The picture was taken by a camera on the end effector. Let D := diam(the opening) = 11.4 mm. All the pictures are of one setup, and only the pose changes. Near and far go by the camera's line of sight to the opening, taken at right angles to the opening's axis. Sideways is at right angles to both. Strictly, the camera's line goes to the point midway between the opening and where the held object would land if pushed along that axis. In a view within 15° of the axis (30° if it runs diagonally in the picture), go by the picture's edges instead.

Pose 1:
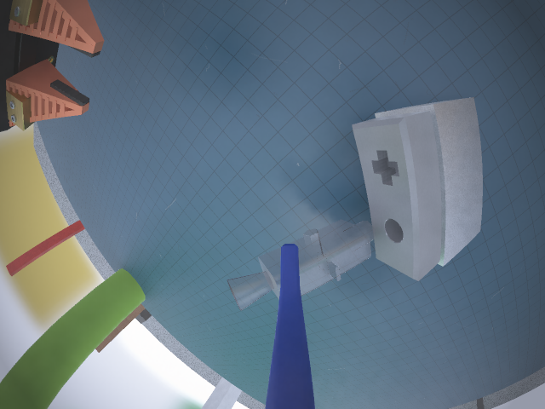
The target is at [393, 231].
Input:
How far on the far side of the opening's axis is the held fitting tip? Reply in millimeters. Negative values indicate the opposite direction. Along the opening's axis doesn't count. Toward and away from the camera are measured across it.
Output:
+15.7

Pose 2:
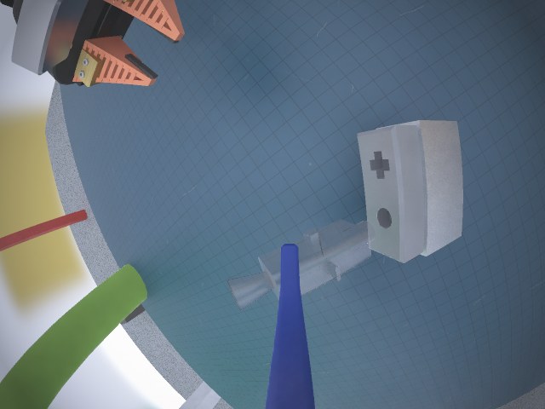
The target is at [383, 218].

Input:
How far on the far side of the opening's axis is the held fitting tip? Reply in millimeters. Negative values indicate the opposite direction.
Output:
-2.1

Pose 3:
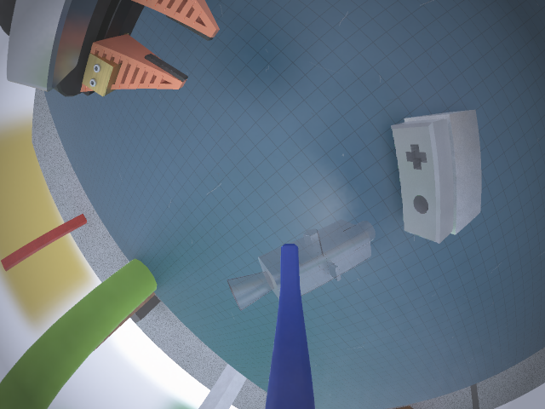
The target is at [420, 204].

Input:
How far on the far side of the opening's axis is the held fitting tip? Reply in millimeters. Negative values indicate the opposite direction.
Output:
+1.1

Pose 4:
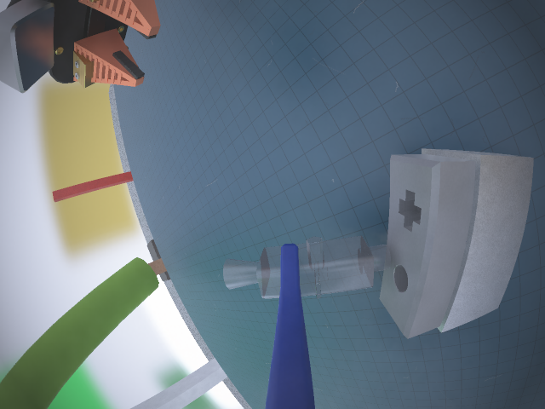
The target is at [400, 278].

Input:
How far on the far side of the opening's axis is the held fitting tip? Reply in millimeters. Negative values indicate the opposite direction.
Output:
+5.9

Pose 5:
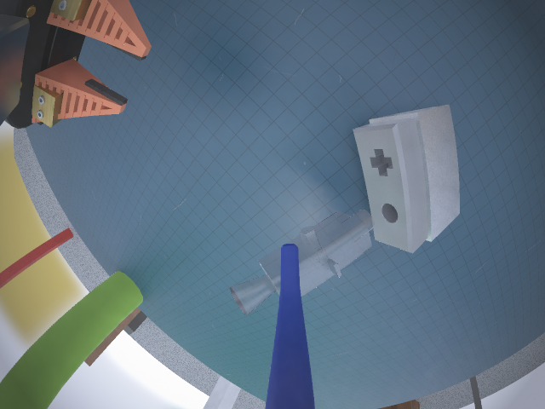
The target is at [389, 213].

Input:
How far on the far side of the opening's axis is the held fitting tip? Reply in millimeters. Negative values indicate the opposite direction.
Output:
-5.2

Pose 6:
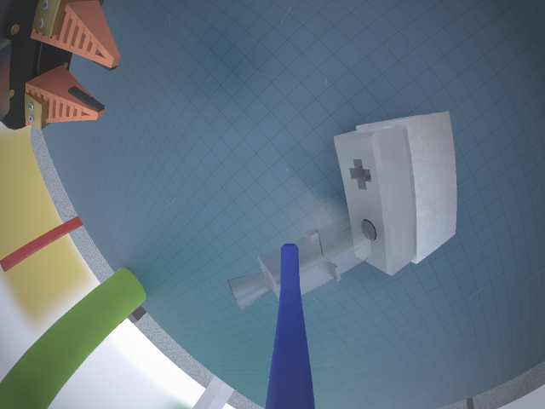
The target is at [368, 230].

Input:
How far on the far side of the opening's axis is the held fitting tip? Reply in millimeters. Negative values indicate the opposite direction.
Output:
0.0

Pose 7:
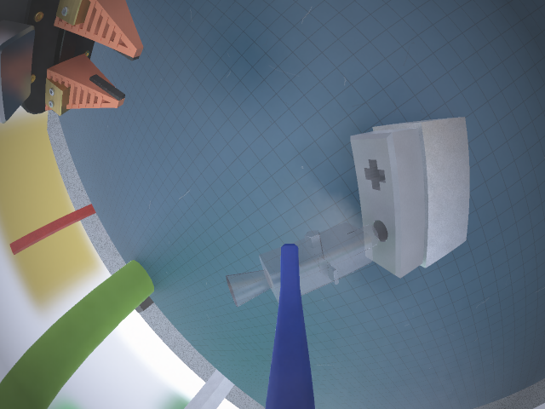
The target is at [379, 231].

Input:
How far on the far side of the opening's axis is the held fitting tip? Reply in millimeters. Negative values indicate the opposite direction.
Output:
0.0

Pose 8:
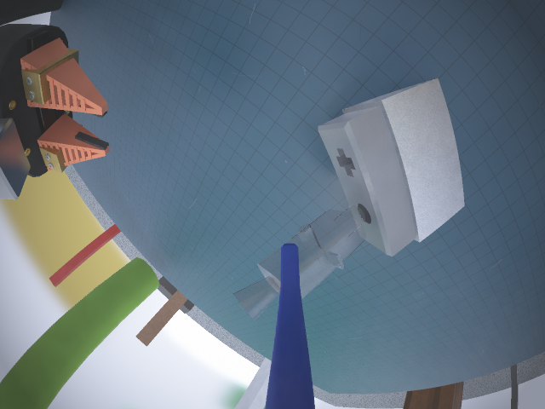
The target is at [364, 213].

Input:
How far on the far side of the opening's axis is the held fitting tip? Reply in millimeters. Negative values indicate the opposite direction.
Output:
+1.1
